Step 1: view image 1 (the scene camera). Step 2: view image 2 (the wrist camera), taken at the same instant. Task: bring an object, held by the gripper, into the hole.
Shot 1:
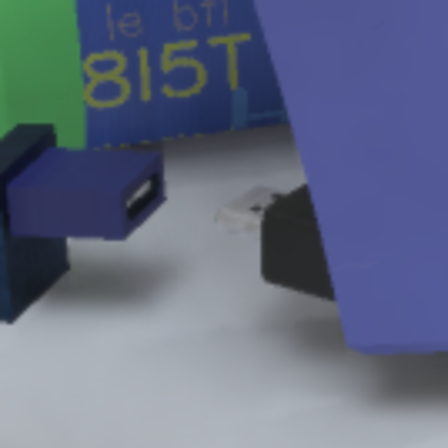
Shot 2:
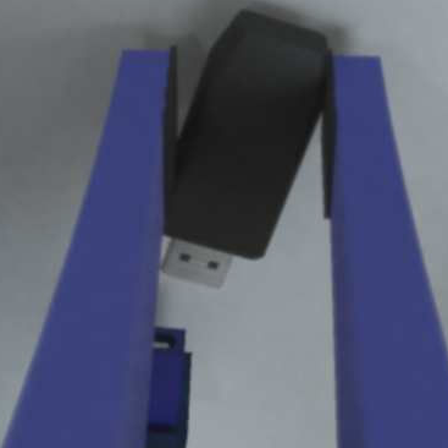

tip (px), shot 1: (238, 206)
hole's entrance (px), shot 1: (143, 196)
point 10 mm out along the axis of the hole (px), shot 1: (236, 201)
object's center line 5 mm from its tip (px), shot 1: (280, 218)
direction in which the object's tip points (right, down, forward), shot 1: [-0.88, -0.19, 0.43]
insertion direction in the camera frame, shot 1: [-0.96, -0.02, 0.29]
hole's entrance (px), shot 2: (143, 339)
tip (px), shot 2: (191, 277)
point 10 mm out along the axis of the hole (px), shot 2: (150, 280)
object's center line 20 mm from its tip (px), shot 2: (242, 142)
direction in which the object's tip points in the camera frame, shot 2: [-0.33, 0.87, 0.37]
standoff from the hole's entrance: 12.4 mm
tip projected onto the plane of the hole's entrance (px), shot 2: (181, 350)
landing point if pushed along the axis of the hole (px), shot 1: (122, 200)
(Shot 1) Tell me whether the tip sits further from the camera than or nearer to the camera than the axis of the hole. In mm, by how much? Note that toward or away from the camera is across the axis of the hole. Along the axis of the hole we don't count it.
5.2 mm nearer
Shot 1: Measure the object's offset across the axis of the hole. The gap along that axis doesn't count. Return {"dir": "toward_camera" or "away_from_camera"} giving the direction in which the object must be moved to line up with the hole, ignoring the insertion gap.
{"dir": "away_from_camera"}
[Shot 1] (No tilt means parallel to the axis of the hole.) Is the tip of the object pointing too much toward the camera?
No
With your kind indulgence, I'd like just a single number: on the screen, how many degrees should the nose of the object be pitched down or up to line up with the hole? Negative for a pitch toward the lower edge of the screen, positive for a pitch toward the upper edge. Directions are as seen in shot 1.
-11°
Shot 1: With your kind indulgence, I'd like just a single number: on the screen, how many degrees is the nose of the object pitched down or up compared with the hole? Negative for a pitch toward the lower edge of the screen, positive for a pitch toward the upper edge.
+11°
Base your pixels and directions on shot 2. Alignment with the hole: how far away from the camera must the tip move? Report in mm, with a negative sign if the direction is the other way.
+1.3
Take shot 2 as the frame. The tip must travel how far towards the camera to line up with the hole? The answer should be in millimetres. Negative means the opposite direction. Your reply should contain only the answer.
-1.3
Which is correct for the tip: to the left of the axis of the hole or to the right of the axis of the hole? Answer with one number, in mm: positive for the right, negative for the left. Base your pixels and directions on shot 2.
+5.1
